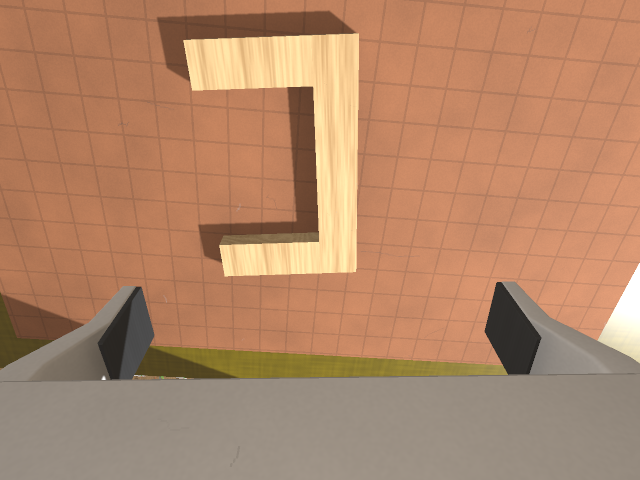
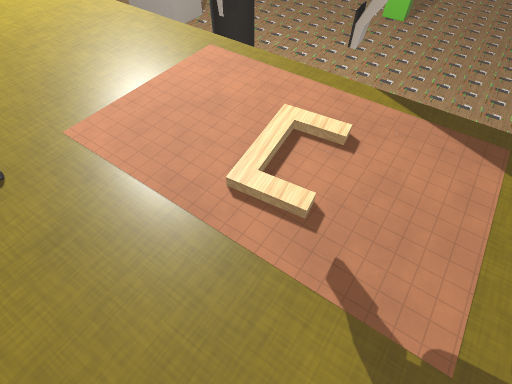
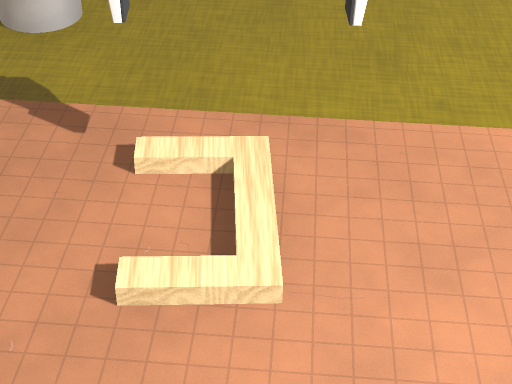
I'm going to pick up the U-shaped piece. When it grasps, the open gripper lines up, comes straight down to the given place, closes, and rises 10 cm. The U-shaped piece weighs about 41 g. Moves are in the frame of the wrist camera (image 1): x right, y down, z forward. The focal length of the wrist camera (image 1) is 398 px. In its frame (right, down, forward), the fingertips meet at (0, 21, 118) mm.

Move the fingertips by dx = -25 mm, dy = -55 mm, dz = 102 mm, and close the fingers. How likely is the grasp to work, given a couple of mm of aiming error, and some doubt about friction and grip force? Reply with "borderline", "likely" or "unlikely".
borderline

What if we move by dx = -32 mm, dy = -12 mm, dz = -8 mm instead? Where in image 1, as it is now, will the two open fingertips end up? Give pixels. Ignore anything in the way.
(22, 274) and (386, 270)

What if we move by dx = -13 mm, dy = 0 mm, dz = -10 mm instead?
(82, 318) and (456, 313)

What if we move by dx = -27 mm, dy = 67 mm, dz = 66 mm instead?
(150, 430) and (370, 427)
